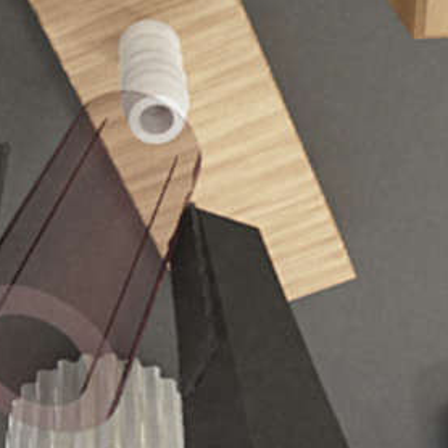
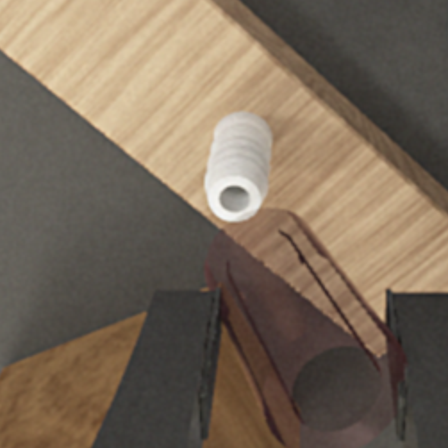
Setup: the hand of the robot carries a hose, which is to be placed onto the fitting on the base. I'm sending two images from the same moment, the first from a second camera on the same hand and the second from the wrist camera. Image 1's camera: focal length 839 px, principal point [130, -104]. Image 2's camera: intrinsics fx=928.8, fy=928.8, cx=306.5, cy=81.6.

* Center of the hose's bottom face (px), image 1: [136, 148]
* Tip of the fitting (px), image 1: [156, 119]
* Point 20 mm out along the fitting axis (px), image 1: [169, 235]
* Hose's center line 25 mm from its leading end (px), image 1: [48, 330]
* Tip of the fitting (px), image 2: [234, 199]
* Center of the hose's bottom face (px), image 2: [262, 262]
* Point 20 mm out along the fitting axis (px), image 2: [221, 290]
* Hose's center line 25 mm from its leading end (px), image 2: [327, 372]
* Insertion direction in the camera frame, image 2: [0.00, -0.40, 0.92]
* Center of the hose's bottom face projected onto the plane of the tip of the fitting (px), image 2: [266, 215]
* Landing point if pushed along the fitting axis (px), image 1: [132, 92]

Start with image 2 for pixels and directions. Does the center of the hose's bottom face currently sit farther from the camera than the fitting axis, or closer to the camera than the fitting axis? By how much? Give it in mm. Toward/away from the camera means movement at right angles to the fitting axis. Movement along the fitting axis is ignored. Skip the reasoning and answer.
Farther, 2.0 mm

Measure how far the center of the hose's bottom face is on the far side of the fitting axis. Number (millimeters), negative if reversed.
+2.0

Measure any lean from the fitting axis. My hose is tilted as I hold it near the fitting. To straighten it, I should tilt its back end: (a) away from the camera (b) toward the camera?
a

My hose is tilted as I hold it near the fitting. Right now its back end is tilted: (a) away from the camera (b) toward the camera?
b

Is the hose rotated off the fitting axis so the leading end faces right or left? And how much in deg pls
Left, 16 degrees

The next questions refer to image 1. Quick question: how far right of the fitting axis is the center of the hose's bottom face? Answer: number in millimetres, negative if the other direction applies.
-2.6

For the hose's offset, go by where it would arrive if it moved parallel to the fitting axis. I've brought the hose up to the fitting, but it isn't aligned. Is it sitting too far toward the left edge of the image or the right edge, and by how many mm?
The left edge, 2.6 mm

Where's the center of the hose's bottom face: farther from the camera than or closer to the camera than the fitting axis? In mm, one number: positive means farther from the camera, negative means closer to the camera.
-4.1

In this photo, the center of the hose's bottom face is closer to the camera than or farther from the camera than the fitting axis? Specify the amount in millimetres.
Closer, 4.1 mm
